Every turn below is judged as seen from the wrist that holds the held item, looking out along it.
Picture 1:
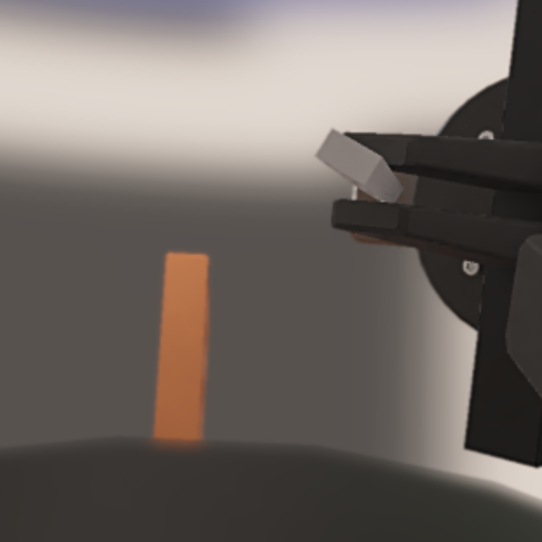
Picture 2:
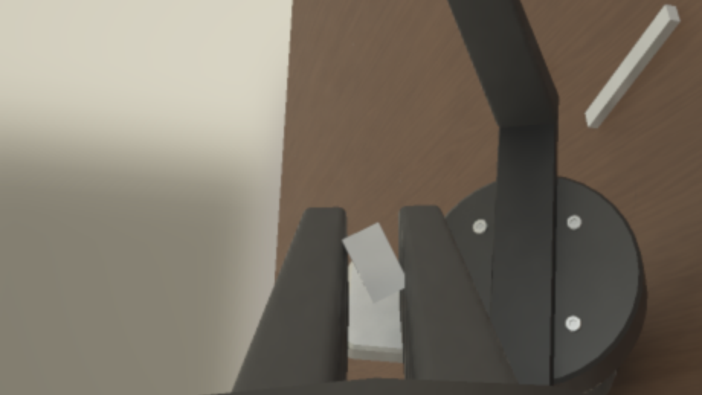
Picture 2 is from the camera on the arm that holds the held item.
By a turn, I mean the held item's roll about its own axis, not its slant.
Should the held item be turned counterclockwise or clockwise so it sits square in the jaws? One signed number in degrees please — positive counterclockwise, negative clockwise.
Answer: -25.3

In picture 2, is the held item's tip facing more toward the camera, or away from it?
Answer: Away
